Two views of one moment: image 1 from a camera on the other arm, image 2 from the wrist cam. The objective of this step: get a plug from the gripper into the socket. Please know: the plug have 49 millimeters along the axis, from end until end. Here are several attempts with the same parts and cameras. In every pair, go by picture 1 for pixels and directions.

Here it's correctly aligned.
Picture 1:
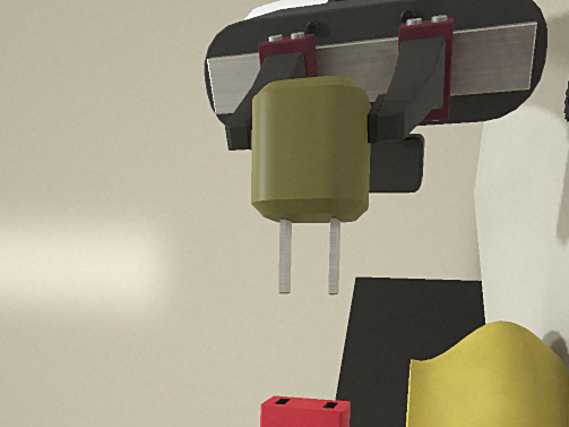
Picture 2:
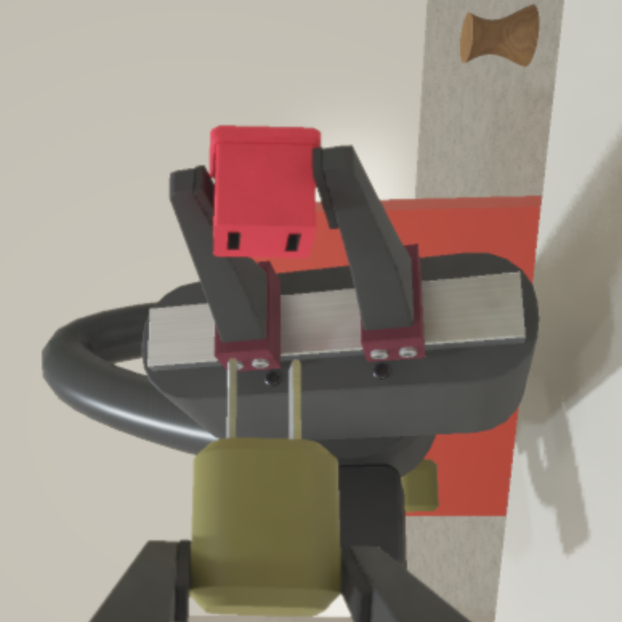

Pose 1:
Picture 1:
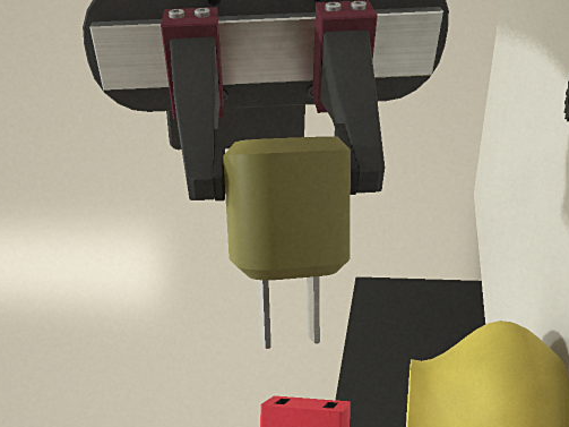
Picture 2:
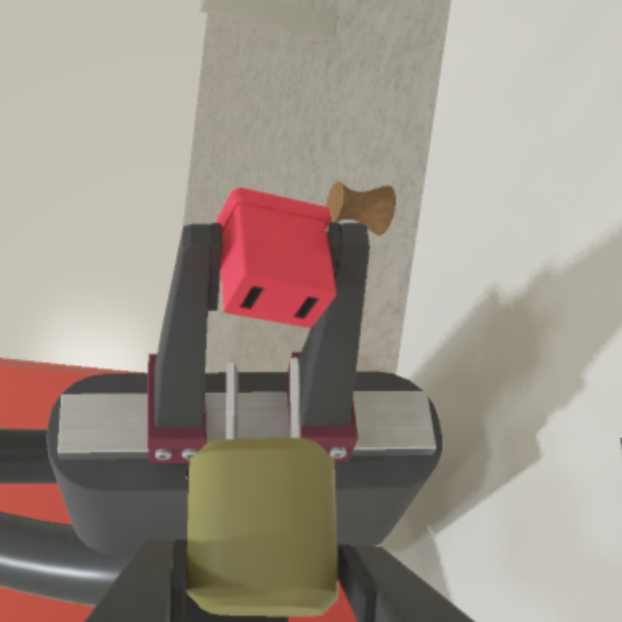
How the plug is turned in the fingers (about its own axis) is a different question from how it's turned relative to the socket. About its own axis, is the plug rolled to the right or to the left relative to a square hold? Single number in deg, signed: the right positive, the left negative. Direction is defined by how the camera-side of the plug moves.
11
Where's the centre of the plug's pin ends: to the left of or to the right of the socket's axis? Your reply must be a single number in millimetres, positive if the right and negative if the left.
-4.6
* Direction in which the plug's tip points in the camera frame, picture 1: [0.04, 0.95, 0.30]

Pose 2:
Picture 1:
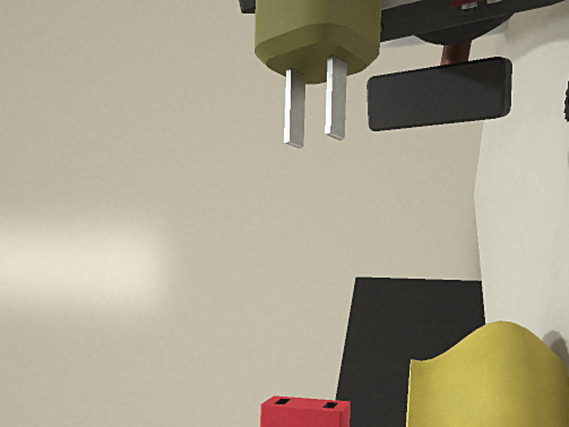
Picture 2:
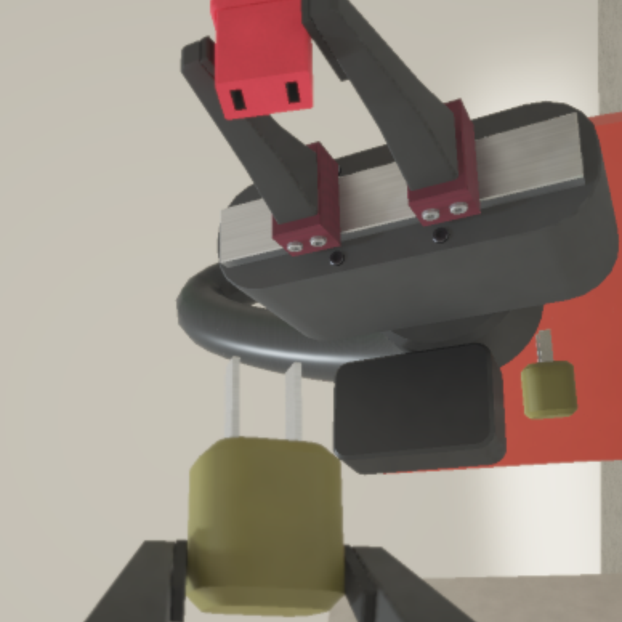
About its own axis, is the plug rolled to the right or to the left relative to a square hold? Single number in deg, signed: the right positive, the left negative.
-11
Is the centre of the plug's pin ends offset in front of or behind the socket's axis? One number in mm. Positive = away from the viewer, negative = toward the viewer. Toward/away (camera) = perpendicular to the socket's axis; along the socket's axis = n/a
3.4
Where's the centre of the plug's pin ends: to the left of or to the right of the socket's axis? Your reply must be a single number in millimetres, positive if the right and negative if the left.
0.4
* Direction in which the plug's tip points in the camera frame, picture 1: [-0.02, 1.00, 0.06]

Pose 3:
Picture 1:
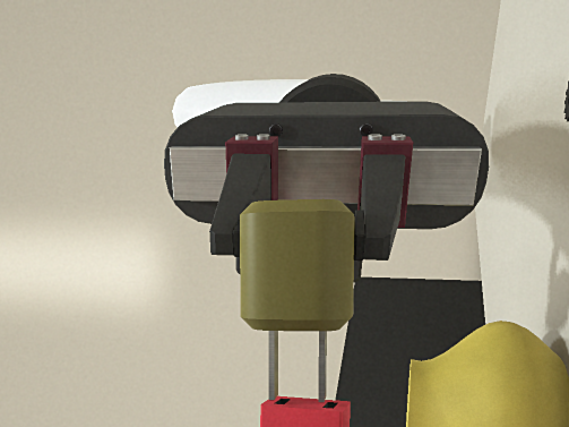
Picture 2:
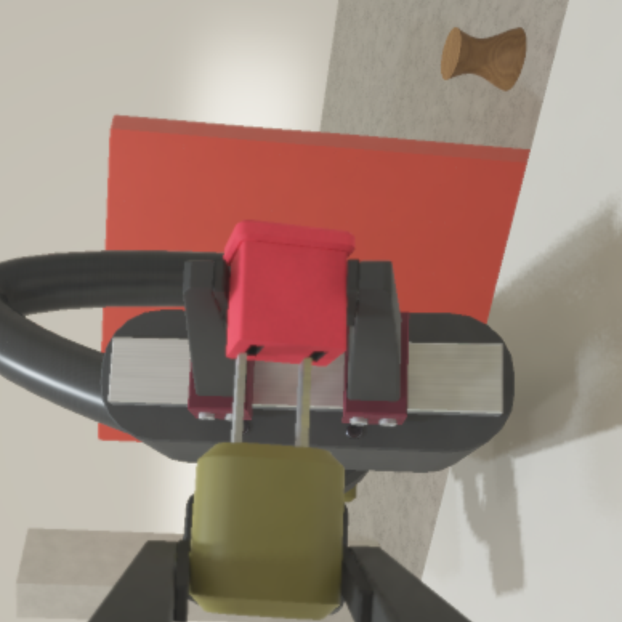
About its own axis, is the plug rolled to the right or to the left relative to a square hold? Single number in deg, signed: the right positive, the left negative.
-3
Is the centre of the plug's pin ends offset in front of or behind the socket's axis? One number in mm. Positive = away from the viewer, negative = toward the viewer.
-0.2
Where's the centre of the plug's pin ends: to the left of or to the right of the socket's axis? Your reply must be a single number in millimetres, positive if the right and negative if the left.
-2.2
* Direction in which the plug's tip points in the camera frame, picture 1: [0.00, 0.99, 0.12]

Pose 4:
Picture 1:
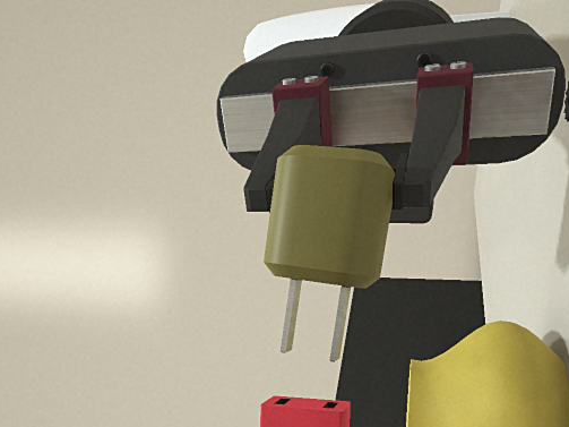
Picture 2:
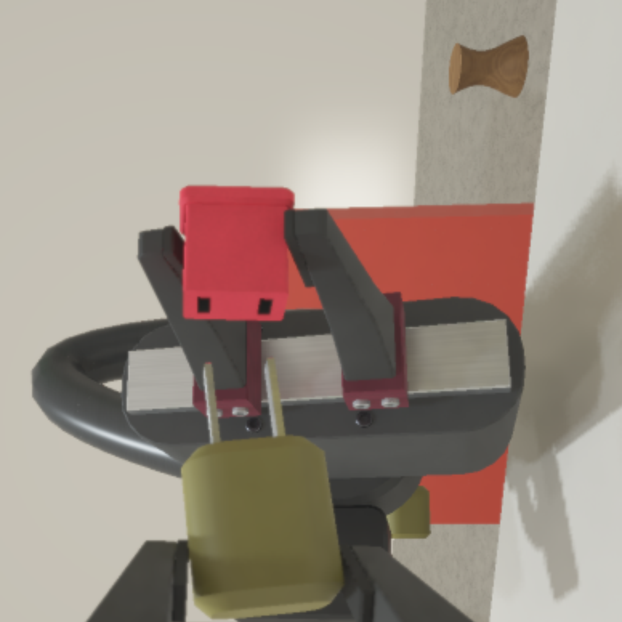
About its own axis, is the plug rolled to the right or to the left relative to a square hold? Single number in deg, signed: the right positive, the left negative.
0
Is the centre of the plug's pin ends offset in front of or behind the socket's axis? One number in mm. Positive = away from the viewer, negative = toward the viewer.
-1.7
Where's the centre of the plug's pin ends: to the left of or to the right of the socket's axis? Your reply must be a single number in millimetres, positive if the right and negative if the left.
0.7
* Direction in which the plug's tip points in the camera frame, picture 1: [-0.13, 0.98, 0.13]
